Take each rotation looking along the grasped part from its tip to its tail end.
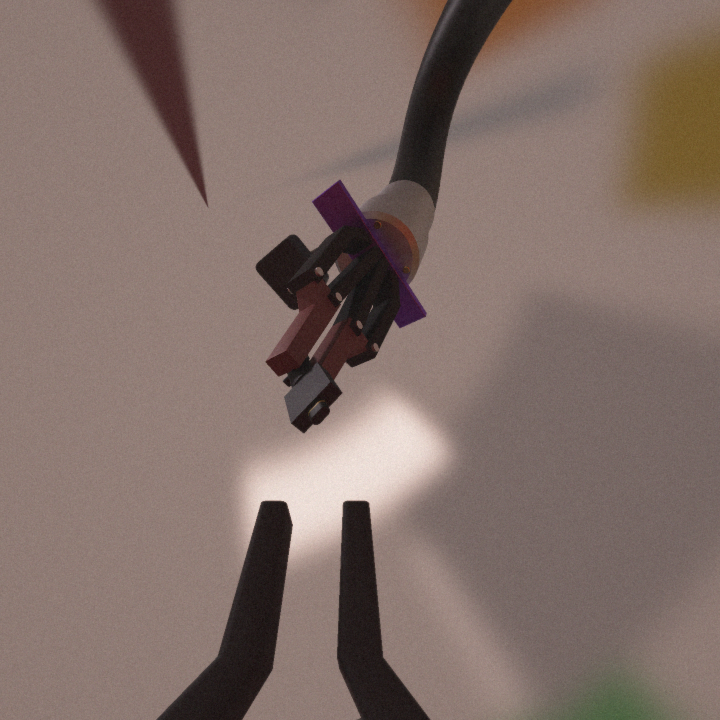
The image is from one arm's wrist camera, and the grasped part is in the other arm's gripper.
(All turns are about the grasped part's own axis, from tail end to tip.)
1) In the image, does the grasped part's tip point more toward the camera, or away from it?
toward
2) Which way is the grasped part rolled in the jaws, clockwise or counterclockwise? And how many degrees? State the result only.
counterclockwise, 8.0°
